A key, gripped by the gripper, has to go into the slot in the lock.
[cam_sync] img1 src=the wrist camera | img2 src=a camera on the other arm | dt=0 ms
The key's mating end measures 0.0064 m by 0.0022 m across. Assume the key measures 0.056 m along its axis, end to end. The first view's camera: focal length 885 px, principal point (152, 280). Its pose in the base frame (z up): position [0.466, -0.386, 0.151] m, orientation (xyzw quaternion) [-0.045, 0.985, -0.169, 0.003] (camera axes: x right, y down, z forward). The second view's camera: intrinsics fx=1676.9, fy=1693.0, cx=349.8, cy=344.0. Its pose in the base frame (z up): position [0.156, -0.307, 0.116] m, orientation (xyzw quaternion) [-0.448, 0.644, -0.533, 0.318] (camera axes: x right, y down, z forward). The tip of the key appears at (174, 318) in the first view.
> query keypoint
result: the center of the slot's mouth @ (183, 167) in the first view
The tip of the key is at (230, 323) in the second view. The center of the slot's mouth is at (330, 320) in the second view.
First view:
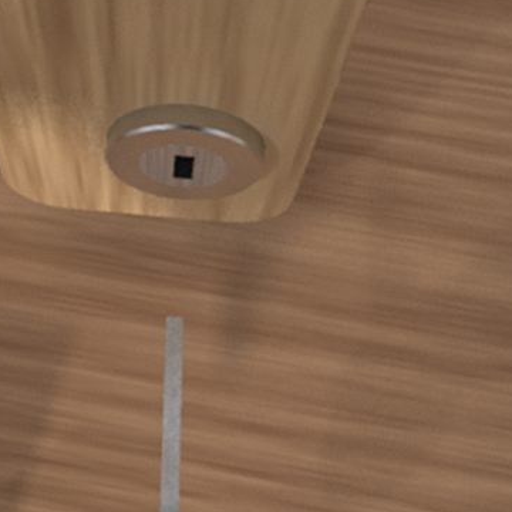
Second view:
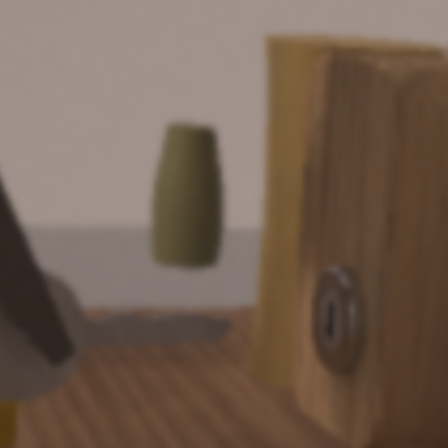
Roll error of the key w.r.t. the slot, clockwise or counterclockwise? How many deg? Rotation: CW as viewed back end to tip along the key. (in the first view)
1 degree counterclockwise
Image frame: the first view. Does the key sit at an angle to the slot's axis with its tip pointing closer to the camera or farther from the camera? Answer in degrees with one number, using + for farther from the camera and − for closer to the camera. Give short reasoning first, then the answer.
Tip at (174, 318)
20 mm back along its center line: (170, 474)
If it were straight, that would be at (161, 473)
The difference has a component of 0.1 px farther from the camera
At about 1.05 px/mm, that's 0.1 / 1.05 = 0.1 mm
Its back end leans asin(0.1 / 20) = 0° that way
=> 0
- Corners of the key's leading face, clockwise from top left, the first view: (166, 316), (183, 317), (182, 321), (166, 320)
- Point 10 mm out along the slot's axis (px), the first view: (177, 233)
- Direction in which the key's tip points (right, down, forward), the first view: [0.03, -0.94, 0.33]
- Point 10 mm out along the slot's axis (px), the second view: (285, 321)
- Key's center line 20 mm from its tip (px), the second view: (135, 328)
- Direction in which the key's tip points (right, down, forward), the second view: [0.89, -0.05, 0.45]
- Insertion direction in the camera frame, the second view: [0.92, -0.03, 0.40]
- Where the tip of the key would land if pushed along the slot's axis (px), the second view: (331, 321)
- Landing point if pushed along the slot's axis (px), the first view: (187, 167)
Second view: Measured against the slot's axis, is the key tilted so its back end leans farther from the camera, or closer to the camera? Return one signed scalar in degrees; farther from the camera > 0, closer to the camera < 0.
-3
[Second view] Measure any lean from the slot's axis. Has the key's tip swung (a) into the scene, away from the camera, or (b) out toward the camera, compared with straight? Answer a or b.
a
